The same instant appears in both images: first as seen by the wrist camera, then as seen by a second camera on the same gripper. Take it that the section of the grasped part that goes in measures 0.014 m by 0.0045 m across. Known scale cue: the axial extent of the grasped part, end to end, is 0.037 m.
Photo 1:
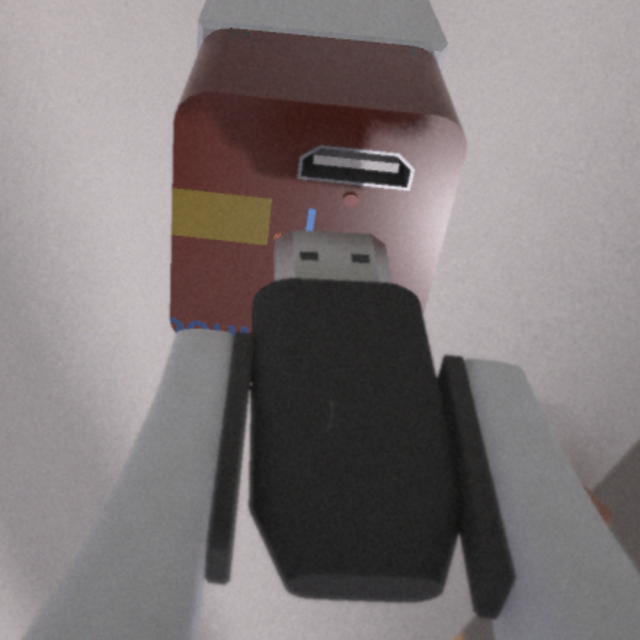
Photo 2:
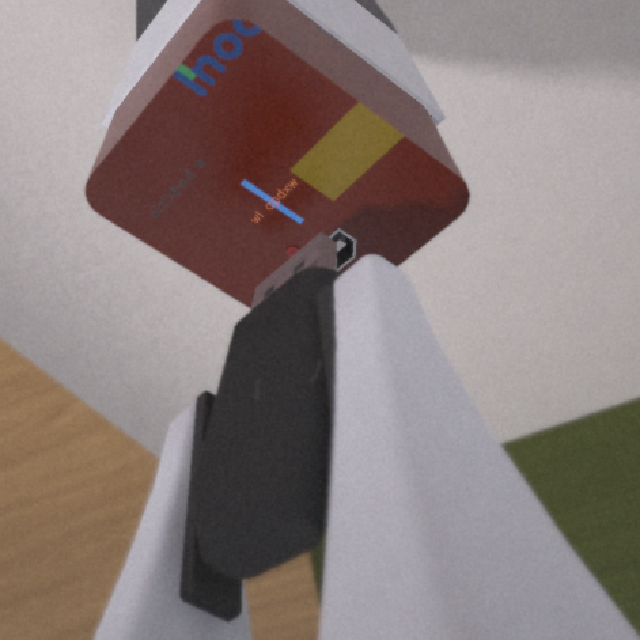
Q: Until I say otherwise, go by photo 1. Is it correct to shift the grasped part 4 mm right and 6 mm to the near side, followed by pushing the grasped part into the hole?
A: Not yet. Tilt the grasped part's back end 3° left and 9° to the near side, pivoting on its leading end. Then make that move, and push it straight in.
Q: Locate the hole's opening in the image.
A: (356, 167)
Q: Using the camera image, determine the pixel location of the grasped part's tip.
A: (329, 242)
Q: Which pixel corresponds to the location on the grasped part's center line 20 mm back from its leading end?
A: (344, 390)
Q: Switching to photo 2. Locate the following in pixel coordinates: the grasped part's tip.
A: (300, 268)
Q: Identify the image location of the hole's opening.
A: (318, 267)
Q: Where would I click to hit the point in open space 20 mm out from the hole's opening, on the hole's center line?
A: (333, 375)
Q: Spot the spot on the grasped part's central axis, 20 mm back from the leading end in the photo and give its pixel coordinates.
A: (282, 384)
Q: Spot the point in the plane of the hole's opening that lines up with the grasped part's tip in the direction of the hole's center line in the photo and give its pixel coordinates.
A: (296, 233)
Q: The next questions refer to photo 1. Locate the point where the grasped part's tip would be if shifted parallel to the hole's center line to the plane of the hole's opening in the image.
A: (328, 206)
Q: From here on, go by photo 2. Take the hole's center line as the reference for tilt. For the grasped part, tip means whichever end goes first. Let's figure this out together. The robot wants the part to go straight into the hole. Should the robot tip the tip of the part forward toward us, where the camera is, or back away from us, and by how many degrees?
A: Forward toward us, 3 degrees.
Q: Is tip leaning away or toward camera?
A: away
